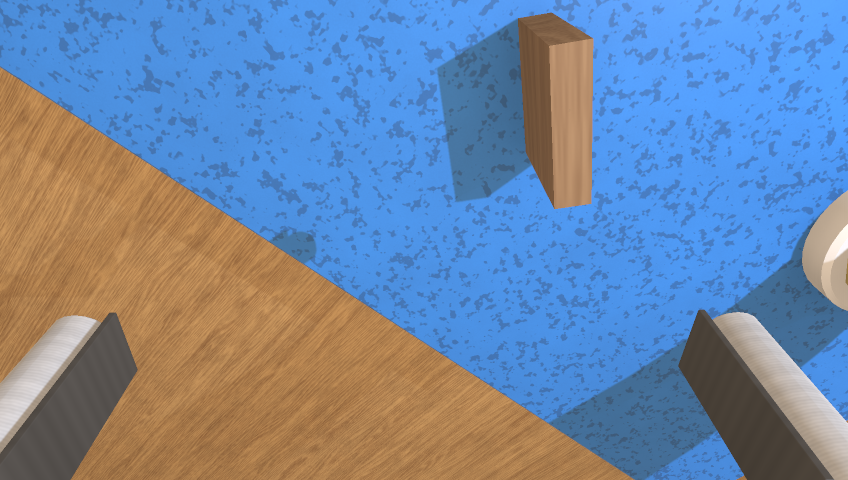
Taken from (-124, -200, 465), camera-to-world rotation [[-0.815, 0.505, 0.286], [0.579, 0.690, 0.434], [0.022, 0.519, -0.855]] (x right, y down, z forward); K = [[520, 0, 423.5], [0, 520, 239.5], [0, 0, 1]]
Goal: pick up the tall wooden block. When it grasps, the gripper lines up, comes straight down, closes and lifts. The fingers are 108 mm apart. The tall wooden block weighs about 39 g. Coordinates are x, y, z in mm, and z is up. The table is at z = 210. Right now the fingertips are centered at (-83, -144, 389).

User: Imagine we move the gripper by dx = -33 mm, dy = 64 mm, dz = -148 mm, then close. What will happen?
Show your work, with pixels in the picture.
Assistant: Open fingertips: (433, 175) and (660, 175)
Their height above the table: 31 mm
Way in: clear.
The fingers overlap it by 32 mm from their tips.
Width at the pads: 15 mm
Once gripped, the pads press on it head-on.
Weight: about 39 g
Center of mass: (552, 106), 31 mm horizontally from the middle of where it's gripped
The pads can hold that.
Answer: It's held firmly, and lifts cleanly.
